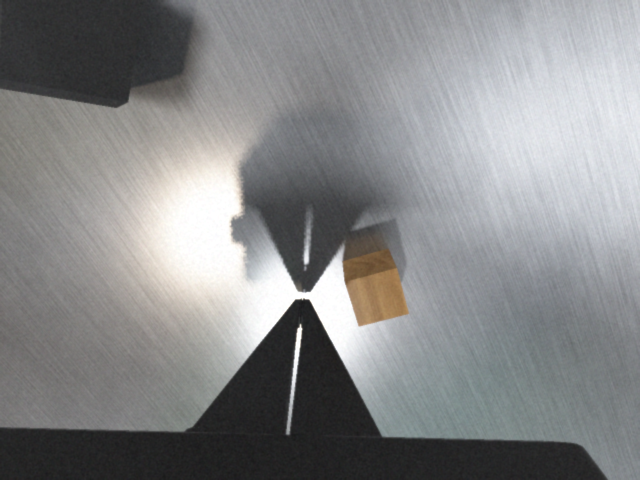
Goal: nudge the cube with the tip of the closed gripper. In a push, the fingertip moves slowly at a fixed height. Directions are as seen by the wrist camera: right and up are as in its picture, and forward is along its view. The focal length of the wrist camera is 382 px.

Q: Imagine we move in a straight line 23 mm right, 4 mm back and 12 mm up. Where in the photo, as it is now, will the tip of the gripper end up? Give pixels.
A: (353, 278)

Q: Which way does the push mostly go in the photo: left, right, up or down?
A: right

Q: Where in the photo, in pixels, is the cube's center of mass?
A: (374, 286)

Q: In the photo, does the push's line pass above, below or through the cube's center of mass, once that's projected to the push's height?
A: Above it

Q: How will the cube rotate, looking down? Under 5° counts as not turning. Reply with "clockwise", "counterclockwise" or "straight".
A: clockwise
